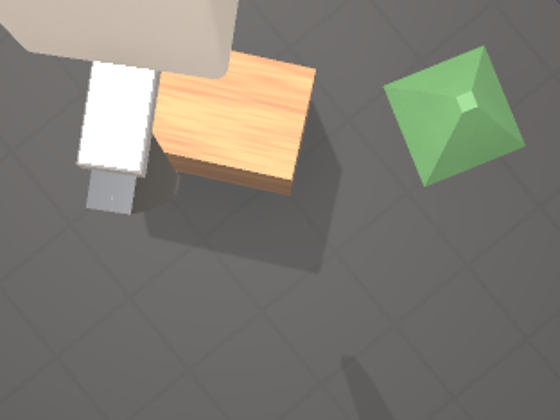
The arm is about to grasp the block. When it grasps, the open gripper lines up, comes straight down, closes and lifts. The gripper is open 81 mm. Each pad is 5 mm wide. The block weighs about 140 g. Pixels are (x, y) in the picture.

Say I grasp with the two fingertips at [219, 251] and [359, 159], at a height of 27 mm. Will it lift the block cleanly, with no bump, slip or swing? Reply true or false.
false
